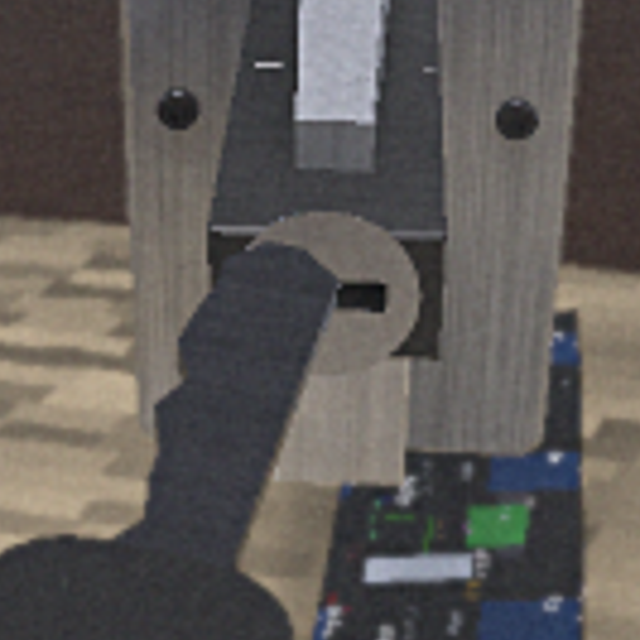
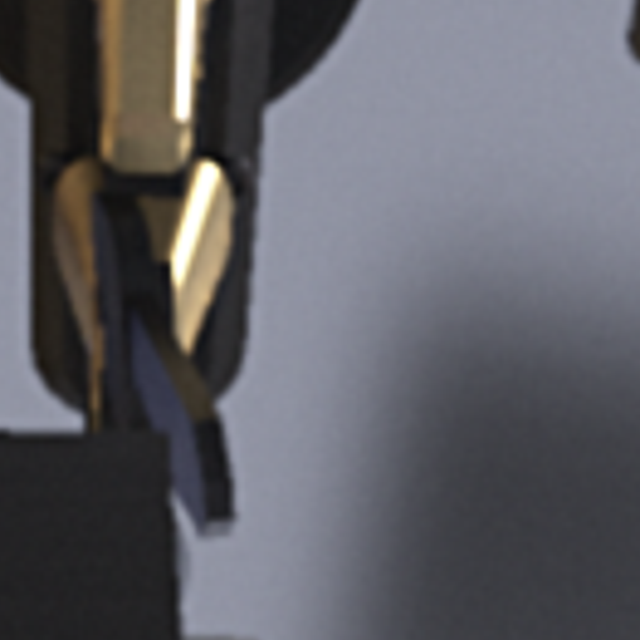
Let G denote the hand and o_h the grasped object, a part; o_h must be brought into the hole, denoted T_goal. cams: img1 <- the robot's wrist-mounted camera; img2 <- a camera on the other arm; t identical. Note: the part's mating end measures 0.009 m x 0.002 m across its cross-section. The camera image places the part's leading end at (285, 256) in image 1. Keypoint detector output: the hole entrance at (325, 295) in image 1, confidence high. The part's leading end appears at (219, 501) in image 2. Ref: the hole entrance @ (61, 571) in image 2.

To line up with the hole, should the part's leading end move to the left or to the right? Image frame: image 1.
right

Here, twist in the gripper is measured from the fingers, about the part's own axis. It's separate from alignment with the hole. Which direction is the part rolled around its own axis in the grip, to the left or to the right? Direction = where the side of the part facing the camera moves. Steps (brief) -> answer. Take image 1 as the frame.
Across its tip, its midline runs from (266, 252) to (303, 260)
Square in the fingers, that would run from (266, 253) to (303, 258)
So it's rolled about 5° to the right
Answer: right

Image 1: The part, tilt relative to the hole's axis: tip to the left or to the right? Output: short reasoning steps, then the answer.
Tip at (285, 256)
30 mm back along its center line: (172, 527)
If it were straight, that would be at (259, 490)
The difference has a component of 84.8 px to the left
At about 16.76 px/mm, that's 84.8 / 16.76 = 5.1 mm
Its back end leans asin(5.1 / 30) = 10° that way, so its tip points to the right
Answer: right

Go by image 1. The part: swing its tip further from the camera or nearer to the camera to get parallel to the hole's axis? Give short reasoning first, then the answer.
If it were straight, the part would be seen about 28° from end-on
It's seen about 36° from end-on
Its back end leans 36 - 28 = 8° further from the camera, so its tip points nearer to the camera
Answer: further

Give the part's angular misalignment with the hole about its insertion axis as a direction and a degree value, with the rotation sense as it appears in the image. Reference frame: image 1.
clockwise 6 deg

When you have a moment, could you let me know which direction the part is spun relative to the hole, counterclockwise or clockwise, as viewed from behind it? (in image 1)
Clockwise

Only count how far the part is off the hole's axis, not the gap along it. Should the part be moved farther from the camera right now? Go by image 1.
Yes

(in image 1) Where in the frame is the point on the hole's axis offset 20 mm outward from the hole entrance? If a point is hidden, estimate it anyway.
(315, 429)

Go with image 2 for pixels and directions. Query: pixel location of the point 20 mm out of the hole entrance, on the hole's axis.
(63, 407)

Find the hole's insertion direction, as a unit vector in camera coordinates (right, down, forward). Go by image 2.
[-0.01, 0.61, -0.79]

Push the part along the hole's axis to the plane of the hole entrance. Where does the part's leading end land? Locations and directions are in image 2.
(230, 611)

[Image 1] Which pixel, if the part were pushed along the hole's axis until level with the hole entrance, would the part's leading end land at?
(293, 181)

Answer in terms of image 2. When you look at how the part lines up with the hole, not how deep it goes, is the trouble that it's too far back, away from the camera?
Yes

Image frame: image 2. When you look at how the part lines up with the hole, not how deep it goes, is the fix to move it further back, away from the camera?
No
